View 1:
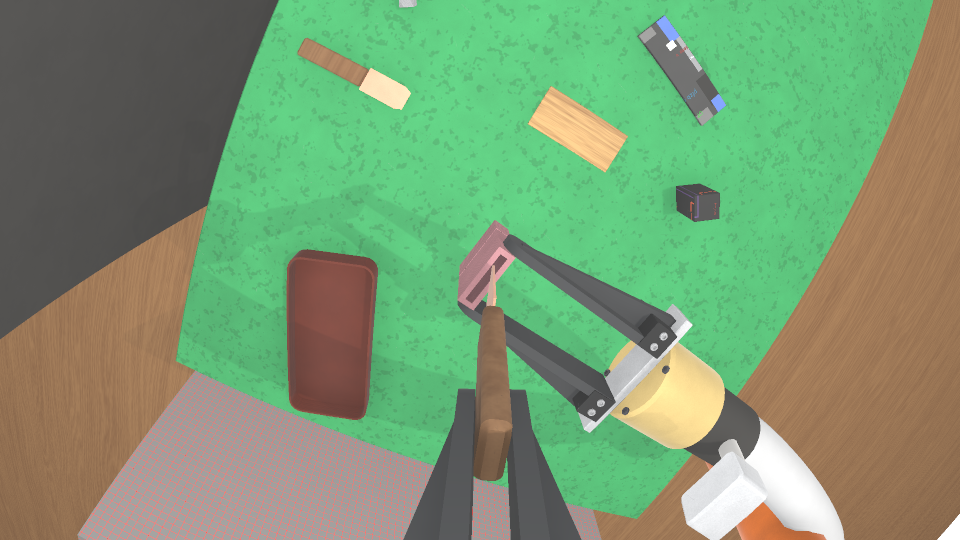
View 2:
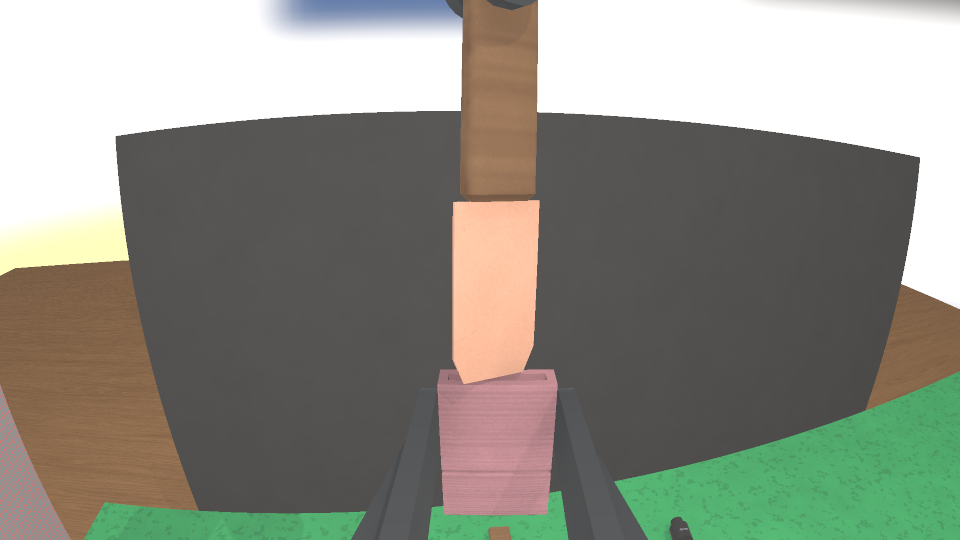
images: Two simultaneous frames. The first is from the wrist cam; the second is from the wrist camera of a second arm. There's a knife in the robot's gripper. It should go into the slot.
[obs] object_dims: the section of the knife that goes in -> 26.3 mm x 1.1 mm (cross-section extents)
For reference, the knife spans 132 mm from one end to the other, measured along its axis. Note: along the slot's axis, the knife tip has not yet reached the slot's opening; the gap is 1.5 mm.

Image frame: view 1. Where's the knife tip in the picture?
(489, 285)

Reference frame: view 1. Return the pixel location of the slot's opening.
(486, 279)

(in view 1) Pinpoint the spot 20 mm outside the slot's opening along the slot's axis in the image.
(487, 295)

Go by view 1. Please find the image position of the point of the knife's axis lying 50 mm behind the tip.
(490, 327)

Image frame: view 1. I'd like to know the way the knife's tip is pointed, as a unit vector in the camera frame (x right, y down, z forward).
[0.01, -0.31, 0.95]

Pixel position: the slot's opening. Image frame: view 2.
(497, 377)

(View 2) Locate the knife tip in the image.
(493, 377)

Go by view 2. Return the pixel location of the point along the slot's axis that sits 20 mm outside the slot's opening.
(497, 314)

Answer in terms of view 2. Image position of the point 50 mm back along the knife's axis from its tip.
(498, 205)

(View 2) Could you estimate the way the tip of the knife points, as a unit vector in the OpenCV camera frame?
[-0.02, 0.98, 0.21]

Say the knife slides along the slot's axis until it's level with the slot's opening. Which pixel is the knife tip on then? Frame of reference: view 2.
(493, 381)

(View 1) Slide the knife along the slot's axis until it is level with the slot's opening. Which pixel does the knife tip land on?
(489, 284)

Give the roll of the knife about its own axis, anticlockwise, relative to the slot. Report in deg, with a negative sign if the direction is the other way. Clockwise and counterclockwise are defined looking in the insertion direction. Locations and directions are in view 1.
29

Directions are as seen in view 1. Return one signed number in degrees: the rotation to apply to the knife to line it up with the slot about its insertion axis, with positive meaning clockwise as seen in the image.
29

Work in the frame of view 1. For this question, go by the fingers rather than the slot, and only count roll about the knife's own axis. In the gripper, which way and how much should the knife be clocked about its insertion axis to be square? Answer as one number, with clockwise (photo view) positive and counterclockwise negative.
-7°

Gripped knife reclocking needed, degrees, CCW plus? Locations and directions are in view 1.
+7°

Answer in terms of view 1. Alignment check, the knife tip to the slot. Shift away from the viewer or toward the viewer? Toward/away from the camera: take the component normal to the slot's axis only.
Toward

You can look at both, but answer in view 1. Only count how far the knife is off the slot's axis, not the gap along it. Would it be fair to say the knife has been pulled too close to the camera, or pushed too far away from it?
pushed

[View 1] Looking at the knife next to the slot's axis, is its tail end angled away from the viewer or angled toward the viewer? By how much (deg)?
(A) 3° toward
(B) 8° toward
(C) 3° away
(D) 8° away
A

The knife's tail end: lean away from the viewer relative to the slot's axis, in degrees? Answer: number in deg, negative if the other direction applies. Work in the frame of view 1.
-3

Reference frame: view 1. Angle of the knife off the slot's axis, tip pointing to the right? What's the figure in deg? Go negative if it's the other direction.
1

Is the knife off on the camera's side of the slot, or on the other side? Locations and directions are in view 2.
the camera's side

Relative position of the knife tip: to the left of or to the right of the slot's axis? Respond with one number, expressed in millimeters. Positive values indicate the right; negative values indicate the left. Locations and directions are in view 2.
-1.1

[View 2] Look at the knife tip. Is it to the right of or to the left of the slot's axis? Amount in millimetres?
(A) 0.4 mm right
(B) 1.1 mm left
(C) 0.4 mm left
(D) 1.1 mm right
B

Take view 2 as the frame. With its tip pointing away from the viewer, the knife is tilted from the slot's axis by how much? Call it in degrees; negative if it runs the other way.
-3
